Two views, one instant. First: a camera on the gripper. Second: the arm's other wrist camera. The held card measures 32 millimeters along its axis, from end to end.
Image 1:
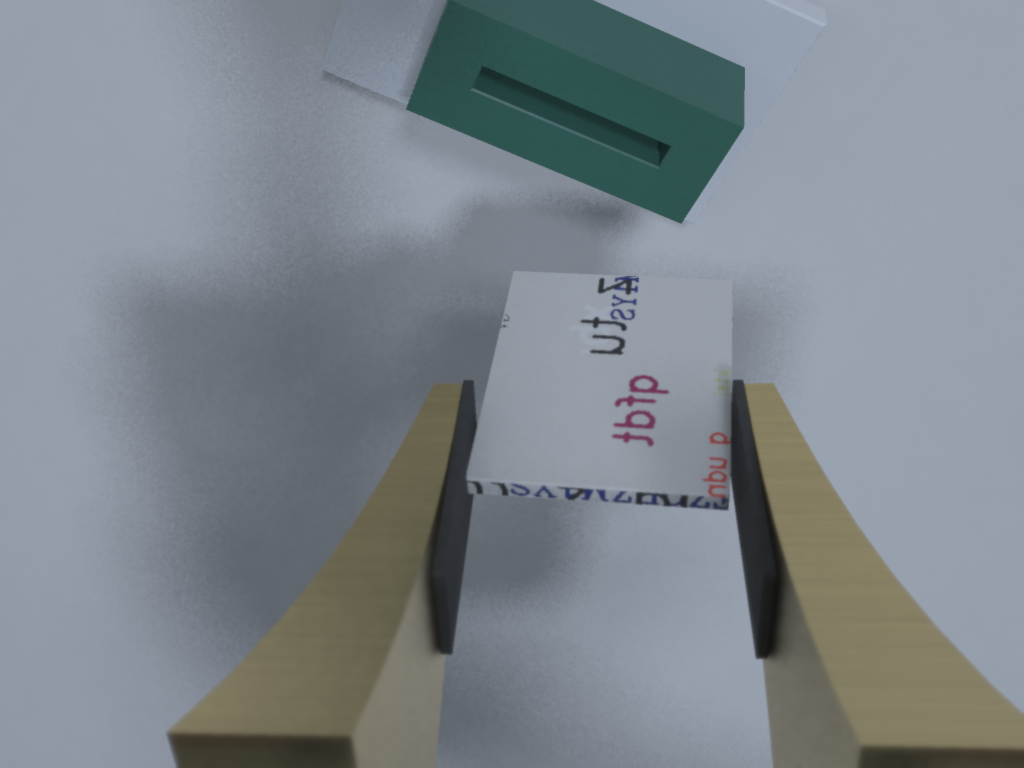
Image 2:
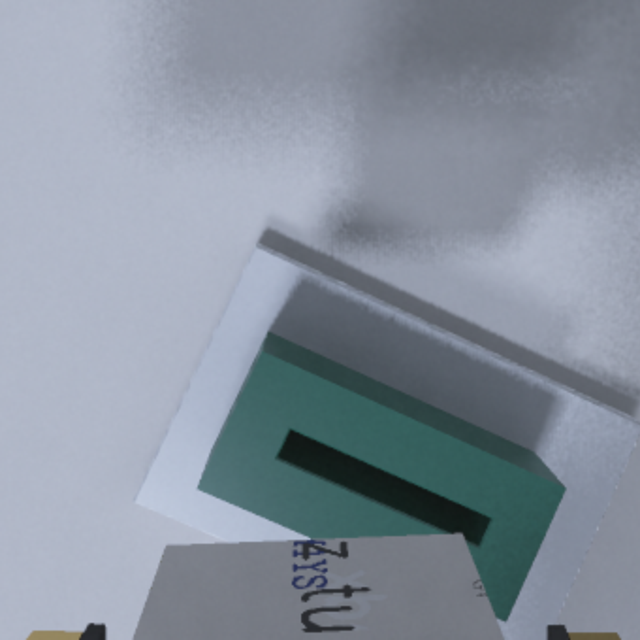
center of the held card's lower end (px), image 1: (622, 282)
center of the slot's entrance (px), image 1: (572, 118)
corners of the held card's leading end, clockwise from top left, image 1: (513, 269), (732, 279), (731, 294), (514, 284)
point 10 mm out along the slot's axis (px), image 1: (563, 165)
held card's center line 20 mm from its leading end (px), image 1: (606, 405)
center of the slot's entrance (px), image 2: (386, 488)
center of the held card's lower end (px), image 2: (316, 550)
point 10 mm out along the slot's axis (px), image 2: (395, 523)
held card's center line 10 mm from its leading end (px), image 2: (318, 618)
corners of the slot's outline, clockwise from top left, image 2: (290, 429), (492, 518), (479, 546), (277, 457)
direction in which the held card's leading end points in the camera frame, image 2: [-0.11, -0.05, 0.99]
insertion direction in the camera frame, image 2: [-0.11, 0.01, 0.99]
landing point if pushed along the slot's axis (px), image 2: (313, 454)
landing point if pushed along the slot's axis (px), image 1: (637, 148)
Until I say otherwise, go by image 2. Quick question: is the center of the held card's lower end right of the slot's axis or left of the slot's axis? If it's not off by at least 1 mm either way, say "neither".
left
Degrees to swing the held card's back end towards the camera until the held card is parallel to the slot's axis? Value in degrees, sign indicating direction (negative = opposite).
3
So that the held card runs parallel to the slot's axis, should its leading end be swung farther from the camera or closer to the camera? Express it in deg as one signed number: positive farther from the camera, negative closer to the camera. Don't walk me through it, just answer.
3
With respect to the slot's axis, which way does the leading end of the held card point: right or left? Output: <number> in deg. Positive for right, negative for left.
1
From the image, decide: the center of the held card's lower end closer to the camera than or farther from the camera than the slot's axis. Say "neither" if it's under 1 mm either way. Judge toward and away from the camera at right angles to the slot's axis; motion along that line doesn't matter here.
closer
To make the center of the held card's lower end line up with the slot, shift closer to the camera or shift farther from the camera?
farther
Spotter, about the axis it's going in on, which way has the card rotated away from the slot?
Counterclockwise
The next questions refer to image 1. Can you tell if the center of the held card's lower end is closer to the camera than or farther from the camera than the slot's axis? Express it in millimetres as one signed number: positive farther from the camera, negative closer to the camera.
3
